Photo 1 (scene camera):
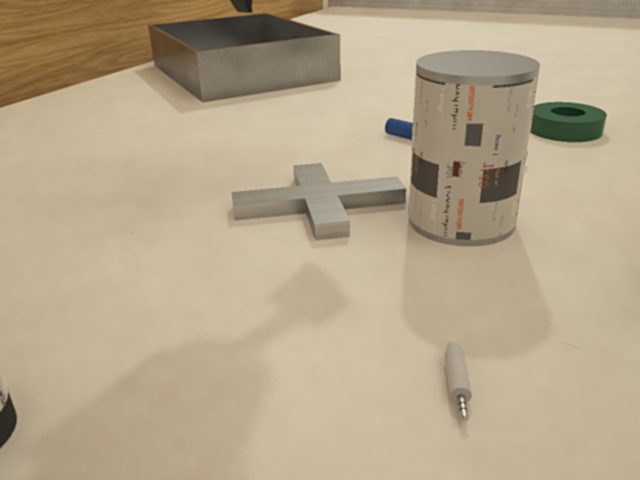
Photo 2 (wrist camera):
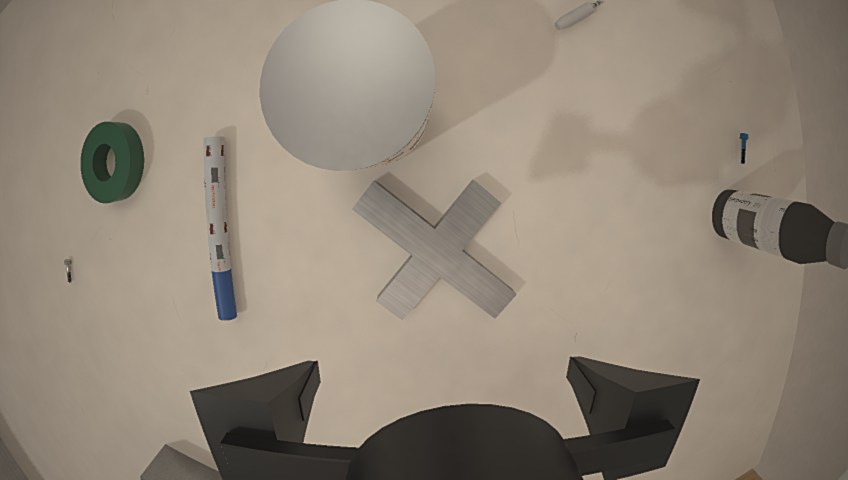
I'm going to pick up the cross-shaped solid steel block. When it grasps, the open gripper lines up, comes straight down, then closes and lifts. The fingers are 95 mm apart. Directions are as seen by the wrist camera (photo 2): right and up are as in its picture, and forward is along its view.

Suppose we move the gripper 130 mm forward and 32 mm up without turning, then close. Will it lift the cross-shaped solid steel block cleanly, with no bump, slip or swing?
Yes

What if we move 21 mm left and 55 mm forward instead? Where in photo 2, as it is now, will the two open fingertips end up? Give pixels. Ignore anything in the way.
(309, 334) and (492, 335)

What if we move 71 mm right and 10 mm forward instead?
(504, 364) and (690, 343)
